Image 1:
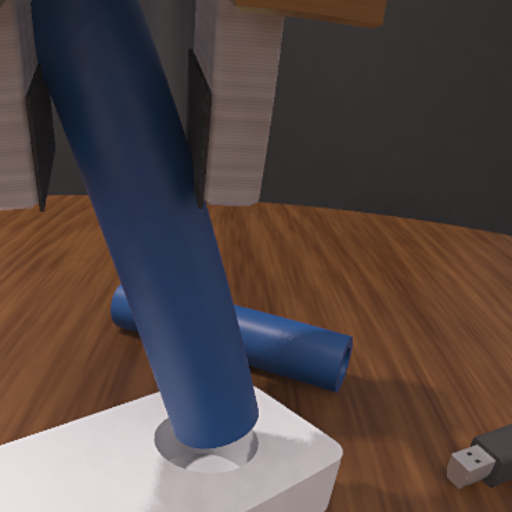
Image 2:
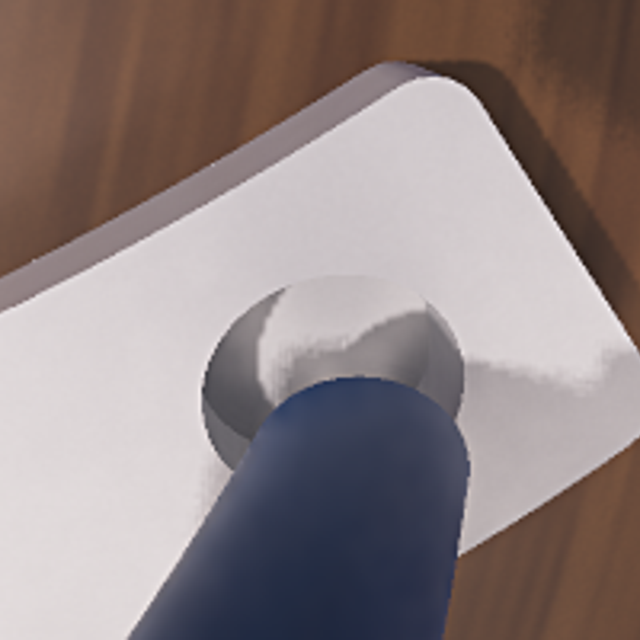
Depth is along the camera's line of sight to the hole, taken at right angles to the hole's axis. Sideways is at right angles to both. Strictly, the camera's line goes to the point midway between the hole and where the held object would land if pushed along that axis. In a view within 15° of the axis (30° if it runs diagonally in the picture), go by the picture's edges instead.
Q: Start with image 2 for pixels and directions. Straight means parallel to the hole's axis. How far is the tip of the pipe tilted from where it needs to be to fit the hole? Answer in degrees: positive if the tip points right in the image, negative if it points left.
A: +16°
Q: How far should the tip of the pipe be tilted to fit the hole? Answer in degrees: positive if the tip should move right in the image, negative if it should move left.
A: -16°
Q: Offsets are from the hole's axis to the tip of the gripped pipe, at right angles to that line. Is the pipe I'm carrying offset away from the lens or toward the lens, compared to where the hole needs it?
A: It's offset away from the lens.
